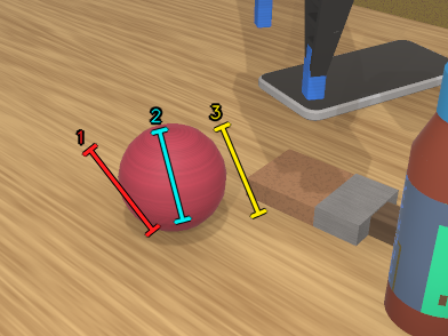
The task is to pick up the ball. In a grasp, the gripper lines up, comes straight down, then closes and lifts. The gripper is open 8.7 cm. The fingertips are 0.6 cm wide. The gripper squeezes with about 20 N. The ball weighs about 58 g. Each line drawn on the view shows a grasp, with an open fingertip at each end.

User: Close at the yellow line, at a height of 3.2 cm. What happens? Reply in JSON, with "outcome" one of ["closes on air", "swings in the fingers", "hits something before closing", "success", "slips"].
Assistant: {"outcome": "closes on air"}
